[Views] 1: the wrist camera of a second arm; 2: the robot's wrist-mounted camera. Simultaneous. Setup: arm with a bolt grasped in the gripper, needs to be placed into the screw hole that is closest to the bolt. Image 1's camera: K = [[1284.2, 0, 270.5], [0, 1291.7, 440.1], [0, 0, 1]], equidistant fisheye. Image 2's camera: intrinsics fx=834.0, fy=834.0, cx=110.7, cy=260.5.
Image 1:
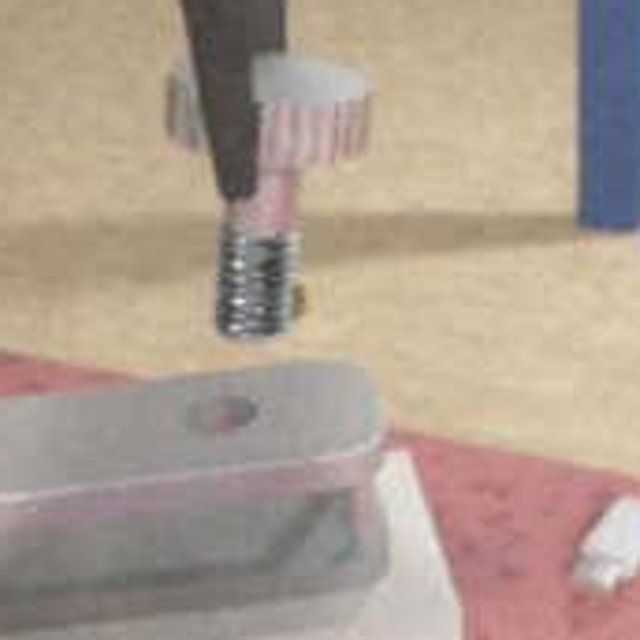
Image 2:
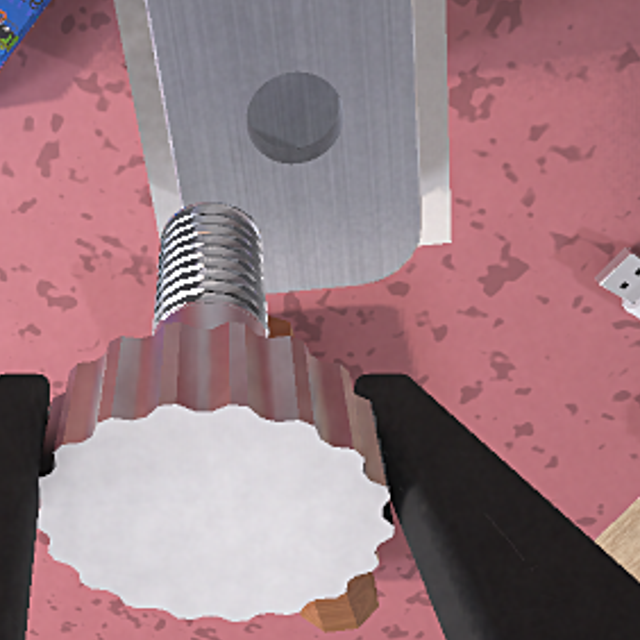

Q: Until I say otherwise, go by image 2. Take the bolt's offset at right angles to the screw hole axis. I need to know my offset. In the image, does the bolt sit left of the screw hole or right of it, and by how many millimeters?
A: Left of it, 10 mm
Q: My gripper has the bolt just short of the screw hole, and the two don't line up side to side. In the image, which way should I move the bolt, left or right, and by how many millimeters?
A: Right, 10 mm
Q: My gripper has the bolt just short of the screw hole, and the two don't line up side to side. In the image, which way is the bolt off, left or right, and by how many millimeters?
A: Left, 10 mm
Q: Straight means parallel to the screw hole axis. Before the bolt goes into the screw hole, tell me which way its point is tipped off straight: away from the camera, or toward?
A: Toward
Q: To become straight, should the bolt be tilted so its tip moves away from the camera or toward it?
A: It should be tilted so its tip moves away from the camera.
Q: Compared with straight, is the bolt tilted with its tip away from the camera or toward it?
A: It's tilted with its tip toward the camera.
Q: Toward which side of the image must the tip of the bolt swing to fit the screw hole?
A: Right
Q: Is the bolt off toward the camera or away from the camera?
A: away from the camera
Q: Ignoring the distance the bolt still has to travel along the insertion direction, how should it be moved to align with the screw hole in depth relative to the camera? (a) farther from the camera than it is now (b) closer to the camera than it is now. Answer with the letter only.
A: b
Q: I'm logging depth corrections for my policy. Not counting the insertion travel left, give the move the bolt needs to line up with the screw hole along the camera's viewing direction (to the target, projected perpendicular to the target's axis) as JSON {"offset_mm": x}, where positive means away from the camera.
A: {"offset_mm": -8}
